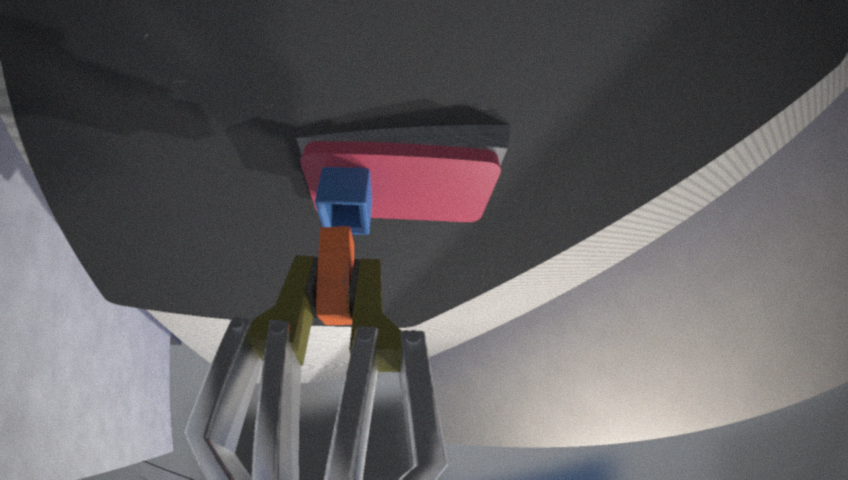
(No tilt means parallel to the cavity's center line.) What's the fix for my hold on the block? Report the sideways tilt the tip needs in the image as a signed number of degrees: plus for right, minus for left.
5°
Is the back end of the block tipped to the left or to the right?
right
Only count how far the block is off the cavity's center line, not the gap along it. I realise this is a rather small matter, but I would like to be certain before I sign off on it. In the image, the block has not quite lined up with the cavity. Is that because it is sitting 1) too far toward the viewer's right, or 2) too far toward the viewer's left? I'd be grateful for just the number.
2
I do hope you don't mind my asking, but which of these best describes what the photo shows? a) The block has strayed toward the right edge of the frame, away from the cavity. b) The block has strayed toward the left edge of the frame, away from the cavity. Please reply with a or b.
b
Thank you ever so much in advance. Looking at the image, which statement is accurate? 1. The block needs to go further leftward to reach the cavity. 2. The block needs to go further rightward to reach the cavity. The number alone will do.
2
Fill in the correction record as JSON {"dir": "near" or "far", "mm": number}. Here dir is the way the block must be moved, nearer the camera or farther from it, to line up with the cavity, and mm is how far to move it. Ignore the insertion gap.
{"dir": "far", "mm": 7}
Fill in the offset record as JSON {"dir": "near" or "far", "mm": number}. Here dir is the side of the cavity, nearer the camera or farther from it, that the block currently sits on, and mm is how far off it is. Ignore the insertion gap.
{"dir": "near", "mm": 7}
